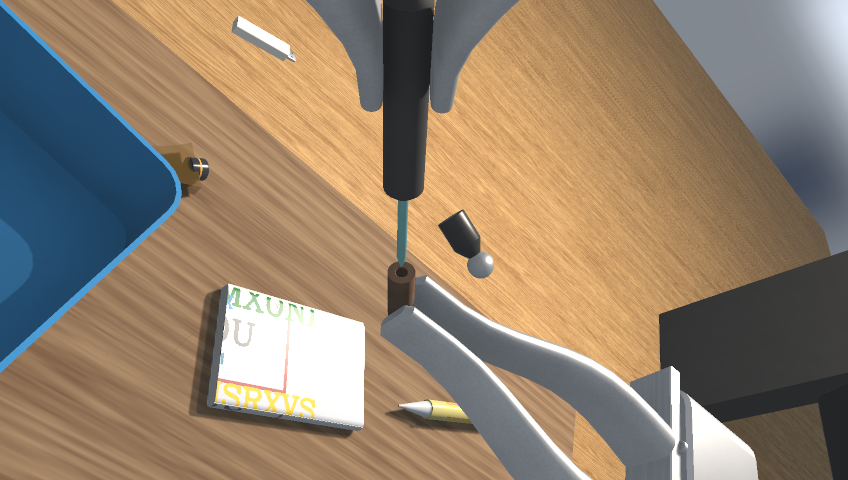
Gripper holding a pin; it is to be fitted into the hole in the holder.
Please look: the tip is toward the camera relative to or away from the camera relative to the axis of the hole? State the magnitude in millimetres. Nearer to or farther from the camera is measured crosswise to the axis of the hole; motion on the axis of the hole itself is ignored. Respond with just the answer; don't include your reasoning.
0 mm
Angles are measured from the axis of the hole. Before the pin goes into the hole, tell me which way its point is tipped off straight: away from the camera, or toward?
Toward
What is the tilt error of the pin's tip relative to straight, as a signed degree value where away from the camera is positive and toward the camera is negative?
-4°
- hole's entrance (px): (401, 272)
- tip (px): (401, 266)
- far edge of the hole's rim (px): (401, 267)
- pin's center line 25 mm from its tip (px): (403, 200)
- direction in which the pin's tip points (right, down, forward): [-0.04, 0.70, 0.71]
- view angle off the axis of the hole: 38 deg
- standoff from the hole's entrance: 3 mm
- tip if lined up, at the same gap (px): (401, 266)
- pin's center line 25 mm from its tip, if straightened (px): (402, 206)
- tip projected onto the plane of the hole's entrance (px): (401, 272)
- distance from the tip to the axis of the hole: 0 mm
